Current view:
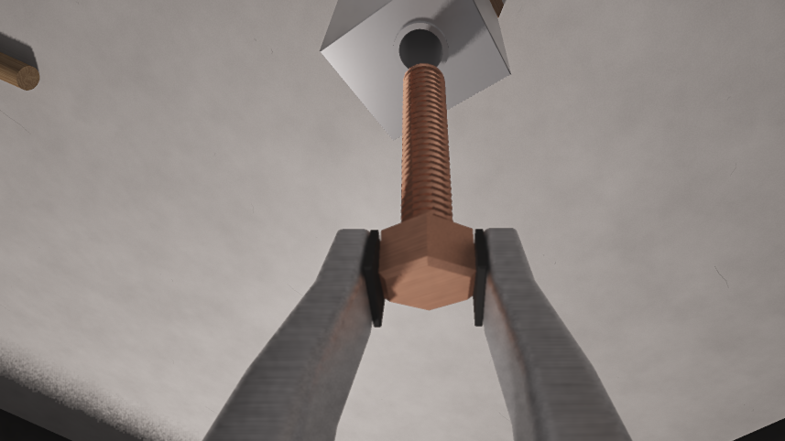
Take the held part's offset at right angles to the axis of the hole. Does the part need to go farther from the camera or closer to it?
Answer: Closer to the camera, by 5 mm.

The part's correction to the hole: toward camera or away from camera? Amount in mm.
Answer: Toward camera, 5 mm.

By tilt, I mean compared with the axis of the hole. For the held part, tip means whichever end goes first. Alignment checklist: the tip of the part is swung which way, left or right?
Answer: left

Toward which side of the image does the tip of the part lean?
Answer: Left

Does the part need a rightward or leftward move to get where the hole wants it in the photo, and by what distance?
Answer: Leftward, 2 mm

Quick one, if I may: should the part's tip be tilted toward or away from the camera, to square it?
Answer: Away

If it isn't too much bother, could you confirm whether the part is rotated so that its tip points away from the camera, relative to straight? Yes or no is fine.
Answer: No
